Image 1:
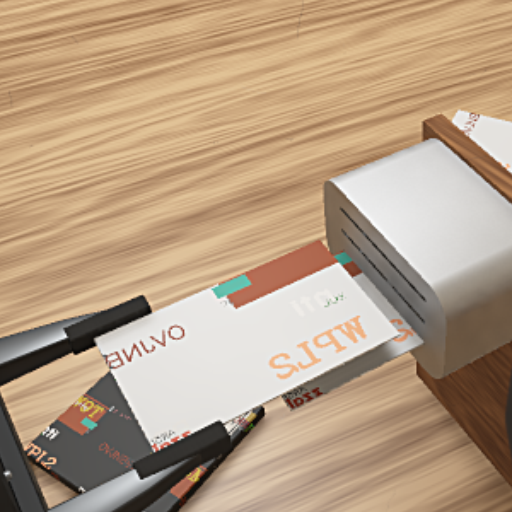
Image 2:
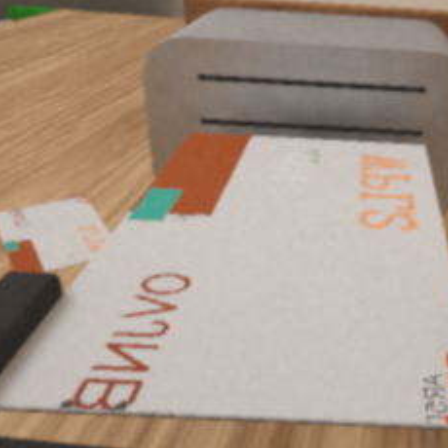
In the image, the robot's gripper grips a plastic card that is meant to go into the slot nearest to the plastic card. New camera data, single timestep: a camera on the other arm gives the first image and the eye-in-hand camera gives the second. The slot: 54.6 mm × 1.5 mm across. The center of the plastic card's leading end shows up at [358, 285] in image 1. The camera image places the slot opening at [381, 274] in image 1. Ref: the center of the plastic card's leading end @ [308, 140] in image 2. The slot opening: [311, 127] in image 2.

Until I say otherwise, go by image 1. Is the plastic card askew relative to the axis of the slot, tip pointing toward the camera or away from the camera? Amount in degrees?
0 degrees
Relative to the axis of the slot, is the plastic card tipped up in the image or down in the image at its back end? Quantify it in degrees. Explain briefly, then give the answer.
Tip at [358, 285]
50 mm back along its center line: [228, 346]
If it were straight, that would be at [227, 345]
The difference has a component of 0.8 px down in the image
At about 3.05 px/mm, that's 0.8 / 3.05 = 0.3 mm
Its back end leans asin(0.3 / 50) = 0° that way
So: 0 degrees
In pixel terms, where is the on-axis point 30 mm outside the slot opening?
[306, 308]
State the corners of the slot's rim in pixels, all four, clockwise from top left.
[342, 229], [423, 320], [423, 322], [343, 232]
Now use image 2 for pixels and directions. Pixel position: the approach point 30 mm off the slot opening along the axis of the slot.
[299, 174]
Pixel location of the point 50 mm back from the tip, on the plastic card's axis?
[280, 249]
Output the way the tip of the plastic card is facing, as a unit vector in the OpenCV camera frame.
[0.00, -0.45, 0.89]
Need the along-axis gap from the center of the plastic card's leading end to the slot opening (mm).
9.7 mm
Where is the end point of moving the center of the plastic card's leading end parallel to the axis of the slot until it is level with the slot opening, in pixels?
[312, 127]
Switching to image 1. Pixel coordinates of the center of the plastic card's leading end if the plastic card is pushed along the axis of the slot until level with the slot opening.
[381, 274]
